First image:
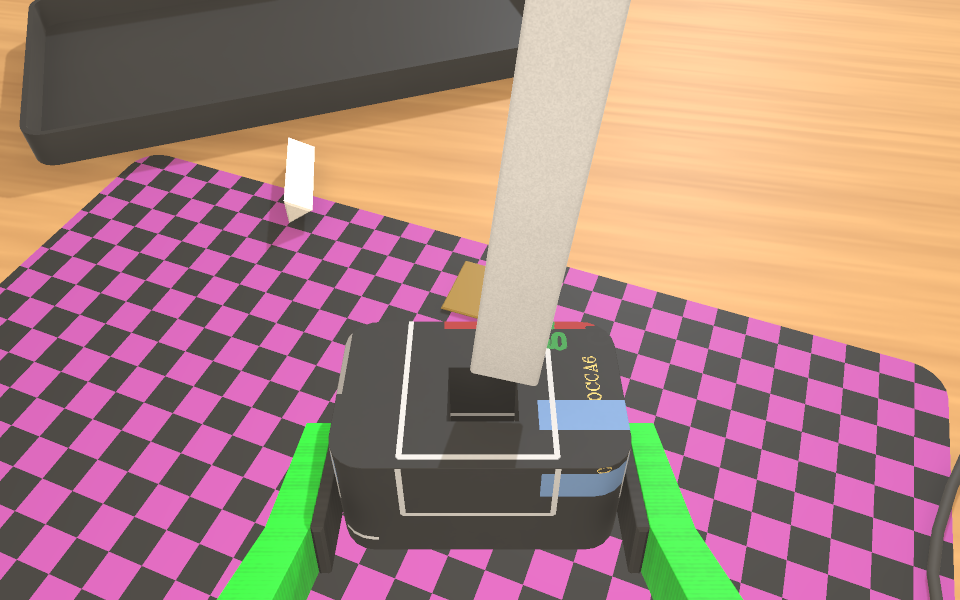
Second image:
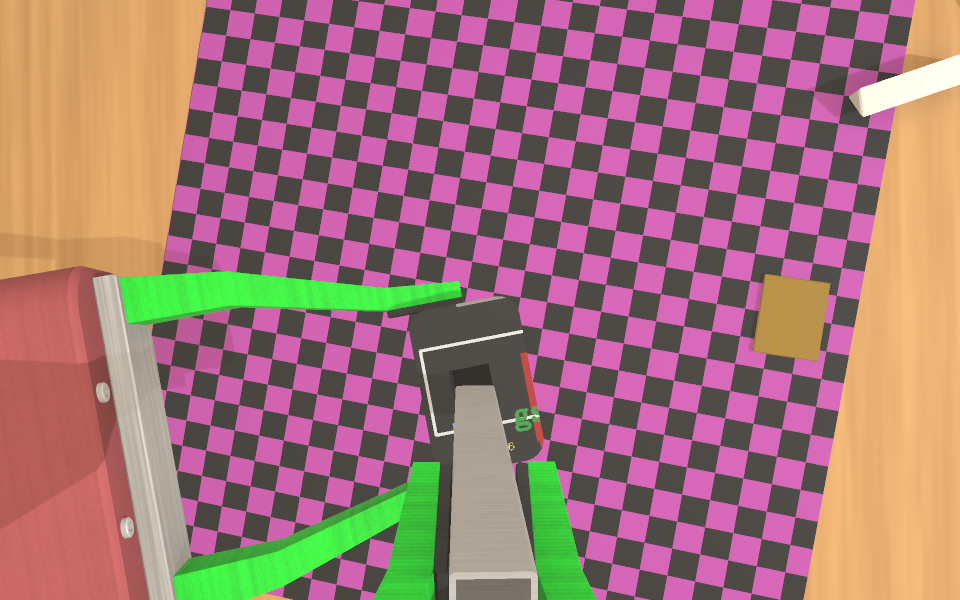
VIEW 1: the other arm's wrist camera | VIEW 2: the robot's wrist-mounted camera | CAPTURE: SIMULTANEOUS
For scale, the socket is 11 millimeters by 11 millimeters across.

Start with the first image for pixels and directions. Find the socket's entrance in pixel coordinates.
(482, 393)
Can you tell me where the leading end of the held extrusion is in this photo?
(508, 355)
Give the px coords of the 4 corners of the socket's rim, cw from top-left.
(448, 367), (516, 367), (519, 421), (446, 421)
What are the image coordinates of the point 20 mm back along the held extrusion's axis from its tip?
(529, 249)
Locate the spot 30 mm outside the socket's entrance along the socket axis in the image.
(483, 241)
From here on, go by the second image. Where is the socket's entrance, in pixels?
(472, 387)
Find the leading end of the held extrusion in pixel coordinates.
(475, 404)
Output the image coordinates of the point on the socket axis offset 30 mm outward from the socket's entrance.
(470, 398)
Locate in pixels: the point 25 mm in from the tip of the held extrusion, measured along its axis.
(477, 429)
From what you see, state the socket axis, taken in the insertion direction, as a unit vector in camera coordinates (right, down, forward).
[0.00, 0.03, 1.00]
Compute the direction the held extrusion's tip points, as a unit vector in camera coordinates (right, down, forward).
[-0.03, -0.08, 1.00]
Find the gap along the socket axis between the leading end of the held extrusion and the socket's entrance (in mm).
9 mm
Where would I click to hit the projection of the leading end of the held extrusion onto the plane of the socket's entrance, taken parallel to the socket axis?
(475, 401)
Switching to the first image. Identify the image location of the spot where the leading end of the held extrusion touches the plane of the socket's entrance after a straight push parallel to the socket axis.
(507, 393)
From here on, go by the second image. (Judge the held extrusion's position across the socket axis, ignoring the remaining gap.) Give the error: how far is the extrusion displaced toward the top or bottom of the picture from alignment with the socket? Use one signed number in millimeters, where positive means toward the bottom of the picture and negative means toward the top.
+4 mm
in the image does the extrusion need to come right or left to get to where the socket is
left
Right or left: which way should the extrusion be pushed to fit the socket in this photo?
It should be pushed to the left.
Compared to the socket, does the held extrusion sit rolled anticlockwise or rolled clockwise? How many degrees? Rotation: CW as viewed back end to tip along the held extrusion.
Clockwise, 10.6°
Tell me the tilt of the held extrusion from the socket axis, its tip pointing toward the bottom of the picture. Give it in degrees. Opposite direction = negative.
-6.1
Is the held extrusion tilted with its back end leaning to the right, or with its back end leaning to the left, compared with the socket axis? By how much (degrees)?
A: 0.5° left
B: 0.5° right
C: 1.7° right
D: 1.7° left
C
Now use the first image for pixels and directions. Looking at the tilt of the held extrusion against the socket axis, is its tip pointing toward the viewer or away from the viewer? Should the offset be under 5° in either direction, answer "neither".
neither
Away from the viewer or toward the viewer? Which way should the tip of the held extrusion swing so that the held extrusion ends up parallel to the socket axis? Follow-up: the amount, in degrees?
Away, 0.7°
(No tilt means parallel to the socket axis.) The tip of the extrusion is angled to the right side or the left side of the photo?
It is angled to the left side.
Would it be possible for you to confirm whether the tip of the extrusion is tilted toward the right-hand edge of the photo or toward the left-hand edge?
It is tilted toward the left-hand edge.
